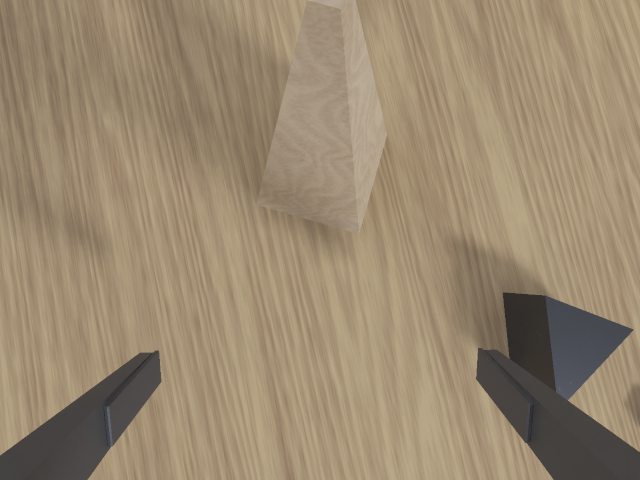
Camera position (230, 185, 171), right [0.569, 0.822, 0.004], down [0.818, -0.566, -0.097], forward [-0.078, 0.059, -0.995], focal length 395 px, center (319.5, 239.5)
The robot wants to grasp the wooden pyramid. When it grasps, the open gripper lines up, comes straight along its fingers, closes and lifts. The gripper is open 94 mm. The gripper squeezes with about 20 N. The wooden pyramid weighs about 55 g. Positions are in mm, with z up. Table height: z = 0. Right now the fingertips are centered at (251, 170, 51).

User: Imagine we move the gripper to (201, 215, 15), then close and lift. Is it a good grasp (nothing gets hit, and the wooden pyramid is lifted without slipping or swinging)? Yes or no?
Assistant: Yes

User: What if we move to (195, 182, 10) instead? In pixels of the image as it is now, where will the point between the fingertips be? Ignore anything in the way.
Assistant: (264, 212)

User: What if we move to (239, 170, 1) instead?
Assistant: (302, 314)

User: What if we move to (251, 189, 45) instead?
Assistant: (368, 325)

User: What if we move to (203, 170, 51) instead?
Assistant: (229, 232)

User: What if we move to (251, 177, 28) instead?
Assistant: (334, 339)

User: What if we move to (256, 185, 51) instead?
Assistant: (366, 349)
